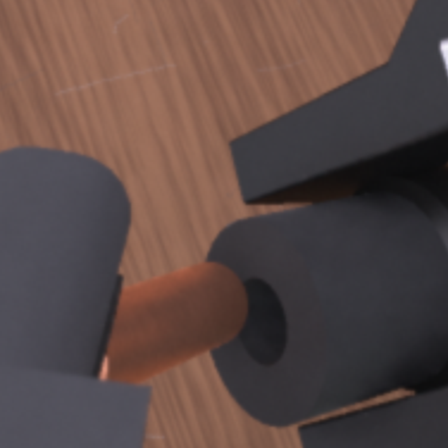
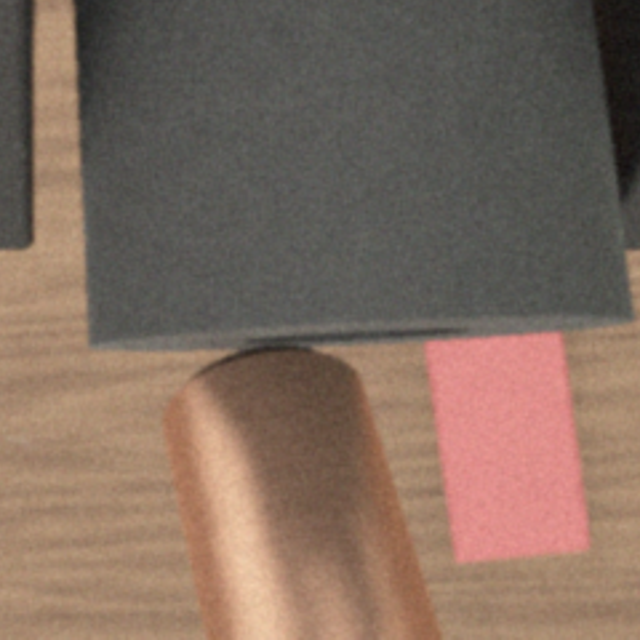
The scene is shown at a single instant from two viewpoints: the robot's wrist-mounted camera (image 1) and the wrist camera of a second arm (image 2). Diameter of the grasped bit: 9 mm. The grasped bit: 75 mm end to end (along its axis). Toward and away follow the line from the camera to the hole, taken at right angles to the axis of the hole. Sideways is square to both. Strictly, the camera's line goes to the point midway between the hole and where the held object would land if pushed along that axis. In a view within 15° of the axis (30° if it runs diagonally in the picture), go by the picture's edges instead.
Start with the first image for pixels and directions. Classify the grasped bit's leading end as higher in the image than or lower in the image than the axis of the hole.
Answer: higher

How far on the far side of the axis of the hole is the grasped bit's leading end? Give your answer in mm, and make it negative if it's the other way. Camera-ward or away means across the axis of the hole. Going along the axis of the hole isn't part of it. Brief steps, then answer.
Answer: The first image: leading end at x=213, y=302, hole at x=260, y=321
The second image: leading end at x=258, y=390, hole at x=354, y=336
Let g be the gap along the axis, d the offset away from the first image's camera, and s the offset downward in the first image
s ≈ -3.2 mm
In the first image it looks 4.5 mm out along the axis: 0.81 g + 0.58 d + 0.01 s = 4.5
In the second image it looks 2.1 mm out along the axis: 1.0 g + 0.04 d + 0.01 s = 2.1
Solving: g = 1.9 mm, d = 5.1 mm
Answer: 5.1

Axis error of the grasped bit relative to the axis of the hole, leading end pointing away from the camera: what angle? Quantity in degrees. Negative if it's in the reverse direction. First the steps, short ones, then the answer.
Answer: If it were straight, the grasped bit would be seen about 56° from end-on
It's seen about 26° from end-on
Its rear end leans 56 - 26 = 30° closer to the camera, so its leading end points farther from the camera
Answer: 30
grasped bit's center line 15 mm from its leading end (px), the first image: x=152, y=326
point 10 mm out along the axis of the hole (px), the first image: x=184, y=341
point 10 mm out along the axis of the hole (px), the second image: x=377, y=592
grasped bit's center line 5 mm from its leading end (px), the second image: x=285, y=494
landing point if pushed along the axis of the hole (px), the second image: x=254, y=344
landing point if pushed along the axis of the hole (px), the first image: x=227, y=298

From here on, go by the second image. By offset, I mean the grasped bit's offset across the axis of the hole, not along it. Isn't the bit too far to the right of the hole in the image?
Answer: No

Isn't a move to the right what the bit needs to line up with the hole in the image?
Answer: Yes
